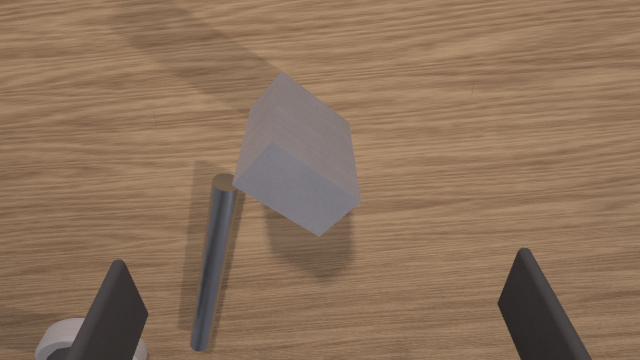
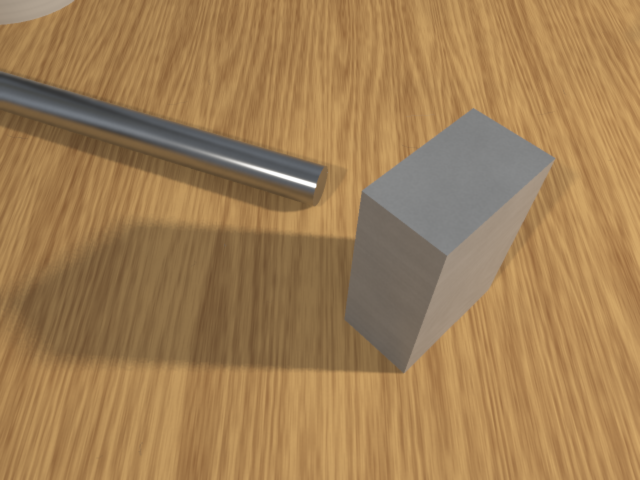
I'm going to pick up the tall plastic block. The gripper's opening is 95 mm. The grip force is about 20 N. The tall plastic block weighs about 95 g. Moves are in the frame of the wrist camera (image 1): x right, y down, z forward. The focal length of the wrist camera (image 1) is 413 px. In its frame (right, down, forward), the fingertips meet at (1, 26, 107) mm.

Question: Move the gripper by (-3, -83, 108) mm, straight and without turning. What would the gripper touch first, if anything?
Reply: Nothing

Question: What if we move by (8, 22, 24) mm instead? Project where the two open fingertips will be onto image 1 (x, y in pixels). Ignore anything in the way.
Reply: (198, 338) and (497, 329)

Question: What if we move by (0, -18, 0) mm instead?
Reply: (138, 217) and (505, 207)

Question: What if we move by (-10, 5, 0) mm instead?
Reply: (100, 308) and (467, 297)

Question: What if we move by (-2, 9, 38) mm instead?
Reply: (180, 285) and (450, 277)

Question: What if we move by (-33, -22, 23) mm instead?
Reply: (66, 197) and (369, 188)

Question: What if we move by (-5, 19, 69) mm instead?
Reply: (198, 290) and (422, 284)
